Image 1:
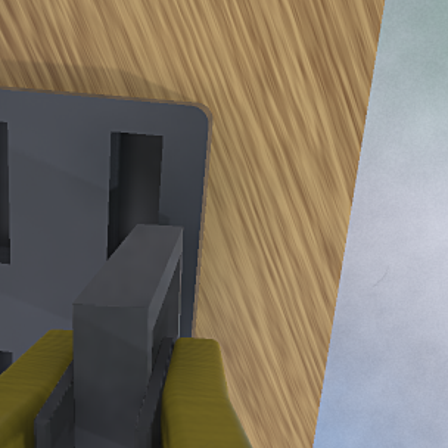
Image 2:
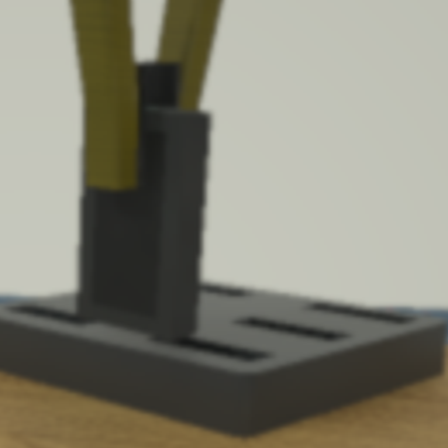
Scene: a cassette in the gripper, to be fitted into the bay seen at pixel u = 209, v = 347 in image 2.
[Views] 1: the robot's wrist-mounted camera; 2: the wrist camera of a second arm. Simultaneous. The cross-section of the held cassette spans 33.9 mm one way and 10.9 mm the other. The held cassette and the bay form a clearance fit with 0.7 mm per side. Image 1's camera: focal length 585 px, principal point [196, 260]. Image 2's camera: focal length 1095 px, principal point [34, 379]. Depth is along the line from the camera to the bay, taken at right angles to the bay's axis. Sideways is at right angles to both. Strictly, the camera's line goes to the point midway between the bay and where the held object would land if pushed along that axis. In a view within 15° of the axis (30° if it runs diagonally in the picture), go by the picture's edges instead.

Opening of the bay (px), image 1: [133, 207]
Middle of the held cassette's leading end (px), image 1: [158, 293]
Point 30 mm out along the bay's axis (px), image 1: [104, 240]
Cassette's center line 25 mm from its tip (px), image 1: [143, 331]
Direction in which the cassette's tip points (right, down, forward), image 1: [0.06, -0.26, 0.96]
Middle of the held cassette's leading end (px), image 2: [134, 325]
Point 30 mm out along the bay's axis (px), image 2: [214, 234]
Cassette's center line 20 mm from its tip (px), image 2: [138, 253]
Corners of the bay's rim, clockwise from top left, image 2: [144, 339], [173, 333], [278, 355], [249, 362]
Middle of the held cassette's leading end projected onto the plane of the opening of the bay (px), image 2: [134, 339]
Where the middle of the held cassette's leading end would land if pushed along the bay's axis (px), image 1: [160, 287]
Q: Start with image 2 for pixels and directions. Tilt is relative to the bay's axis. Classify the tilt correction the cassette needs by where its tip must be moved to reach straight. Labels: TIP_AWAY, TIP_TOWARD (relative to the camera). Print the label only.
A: TIP_TOWARD
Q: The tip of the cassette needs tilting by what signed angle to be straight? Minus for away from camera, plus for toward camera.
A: +3°
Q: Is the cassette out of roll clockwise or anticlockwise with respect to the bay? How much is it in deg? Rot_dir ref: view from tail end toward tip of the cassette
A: 2° anticlockwise
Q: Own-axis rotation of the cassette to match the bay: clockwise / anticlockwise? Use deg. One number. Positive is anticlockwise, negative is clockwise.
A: -2
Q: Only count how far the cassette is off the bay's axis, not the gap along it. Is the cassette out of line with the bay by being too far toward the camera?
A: No
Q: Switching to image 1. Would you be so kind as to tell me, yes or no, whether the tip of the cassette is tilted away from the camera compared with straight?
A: Yes
